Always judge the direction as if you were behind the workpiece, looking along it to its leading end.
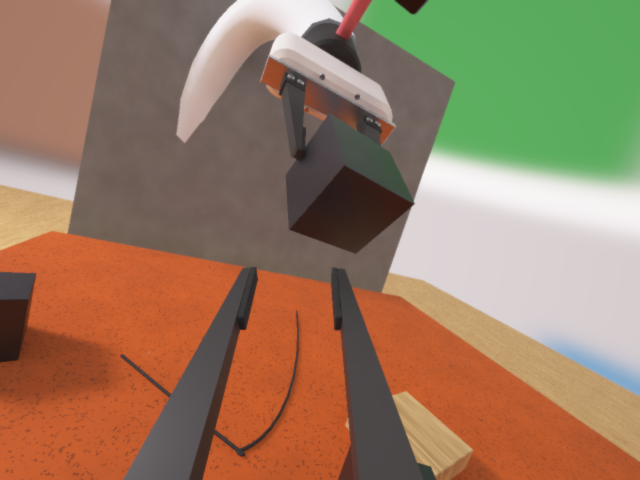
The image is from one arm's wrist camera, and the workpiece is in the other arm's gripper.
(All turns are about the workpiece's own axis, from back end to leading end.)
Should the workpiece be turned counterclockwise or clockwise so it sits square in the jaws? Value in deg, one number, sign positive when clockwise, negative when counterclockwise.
+7.5
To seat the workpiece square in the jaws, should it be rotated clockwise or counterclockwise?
Clockwise
